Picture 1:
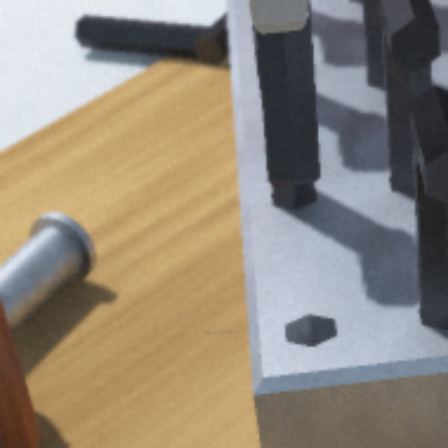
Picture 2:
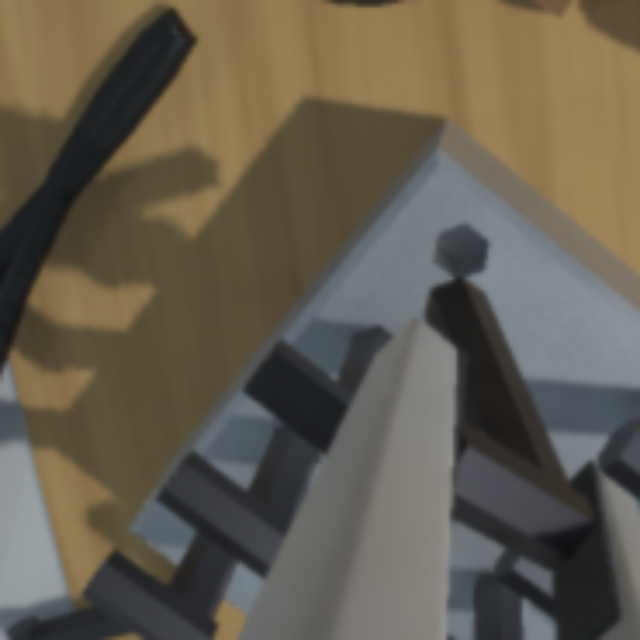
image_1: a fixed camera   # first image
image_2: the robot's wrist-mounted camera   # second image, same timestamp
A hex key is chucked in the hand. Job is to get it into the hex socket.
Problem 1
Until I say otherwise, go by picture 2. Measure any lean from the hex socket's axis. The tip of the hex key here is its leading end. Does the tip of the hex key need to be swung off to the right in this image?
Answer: Yes.
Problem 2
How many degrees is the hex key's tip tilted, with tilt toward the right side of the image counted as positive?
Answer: -14.2°
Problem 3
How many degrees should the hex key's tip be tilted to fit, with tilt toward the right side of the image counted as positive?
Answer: 14.2°
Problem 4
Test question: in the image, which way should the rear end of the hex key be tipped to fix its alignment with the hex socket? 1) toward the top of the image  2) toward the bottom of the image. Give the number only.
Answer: 1
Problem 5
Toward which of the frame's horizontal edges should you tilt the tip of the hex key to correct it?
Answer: Toward the bottom edge
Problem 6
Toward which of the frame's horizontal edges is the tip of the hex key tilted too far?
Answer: Toward the top edge
